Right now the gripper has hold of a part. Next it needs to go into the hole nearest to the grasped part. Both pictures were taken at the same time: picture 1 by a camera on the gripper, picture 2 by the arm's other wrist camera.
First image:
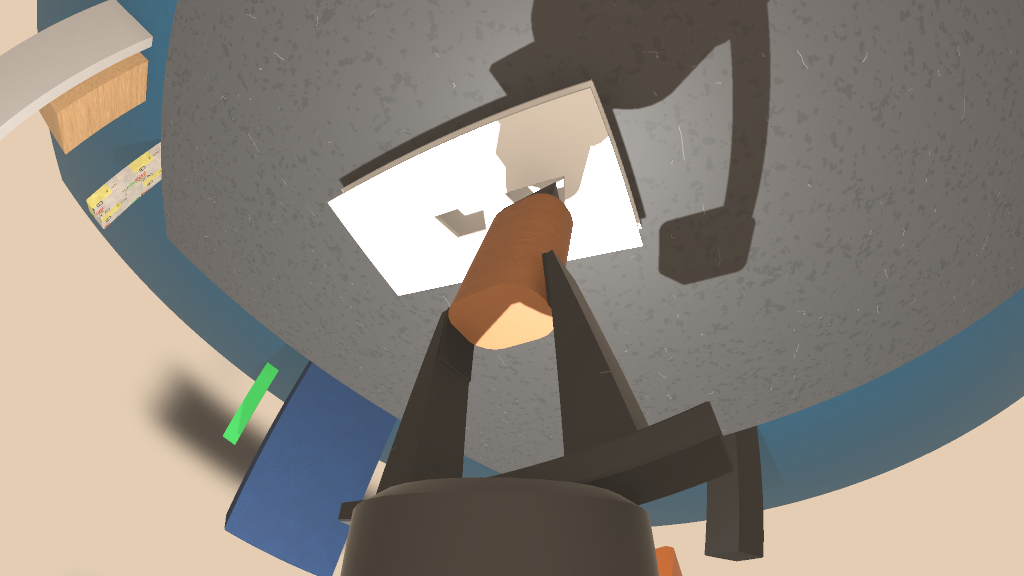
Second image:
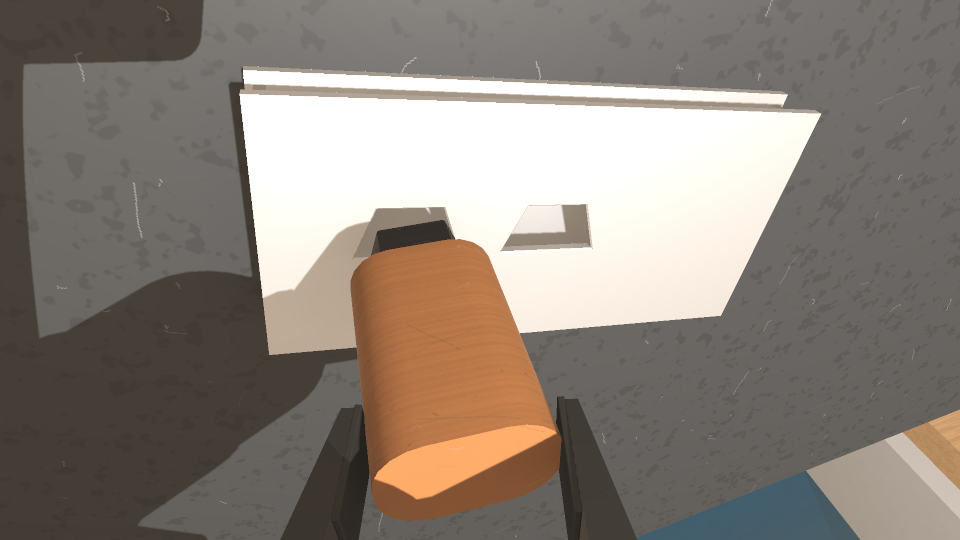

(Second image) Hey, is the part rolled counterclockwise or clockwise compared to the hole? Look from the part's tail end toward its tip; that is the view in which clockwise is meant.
Counterclockwise
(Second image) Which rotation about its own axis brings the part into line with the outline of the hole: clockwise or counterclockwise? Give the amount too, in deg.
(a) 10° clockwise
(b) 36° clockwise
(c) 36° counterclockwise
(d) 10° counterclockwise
a
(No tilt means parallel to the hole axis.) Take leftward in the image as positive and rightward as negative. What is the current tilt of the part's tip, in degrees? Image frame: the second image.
-2°
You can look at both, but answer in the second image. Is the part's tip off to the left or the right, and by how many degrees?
The right, 2°
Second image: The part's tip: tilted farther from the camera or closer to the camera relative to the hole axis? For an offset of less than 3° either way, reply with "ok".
ok
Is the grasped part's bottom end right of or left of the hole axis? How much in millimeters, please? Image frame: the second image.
0 mm
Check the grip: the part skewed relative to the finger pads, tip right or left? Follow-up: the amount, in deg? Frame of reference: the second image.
Left, 13°
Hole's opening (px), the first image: (540, 199)
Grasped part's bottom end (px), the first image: (537, 207)
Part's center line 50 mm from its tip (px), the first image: (514, 276)
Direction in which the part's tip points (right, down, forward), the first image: [0.22, -0.66, 0.72]
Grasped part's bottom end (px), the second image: (413, 246)
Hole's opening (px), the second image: (409, 233)
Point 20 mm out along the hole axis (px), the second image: (422, 276)
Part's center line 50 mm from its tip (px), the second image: (448, 386)
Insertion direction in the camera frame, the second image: [-0.26, -0.61, 0.75]
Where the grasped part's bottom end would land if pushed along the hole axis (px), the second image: (409, 232)
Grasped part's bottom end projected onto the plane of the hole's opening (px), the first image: (540, 200)
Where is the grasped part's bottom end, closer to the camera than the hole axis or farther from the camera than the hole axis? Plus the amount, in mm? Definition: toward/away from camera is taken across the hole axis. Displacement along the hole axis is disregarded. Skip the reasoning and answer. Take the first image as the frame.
0 mm
